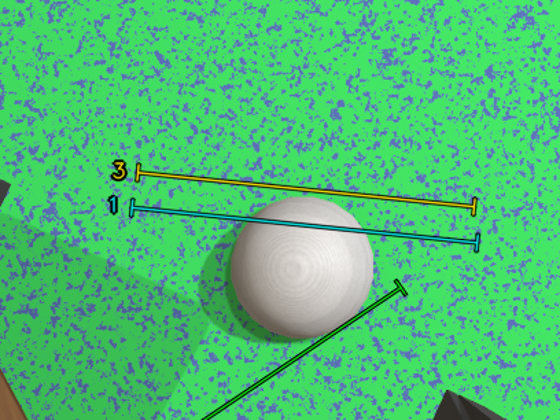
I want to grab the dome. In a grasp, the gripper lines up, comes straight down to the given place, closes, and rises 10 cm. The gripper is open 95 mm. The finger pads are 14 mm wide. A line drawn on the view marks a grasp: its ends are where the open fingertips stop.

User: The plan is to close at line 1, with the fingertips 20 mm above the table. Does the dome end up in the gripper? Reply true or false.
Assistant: false
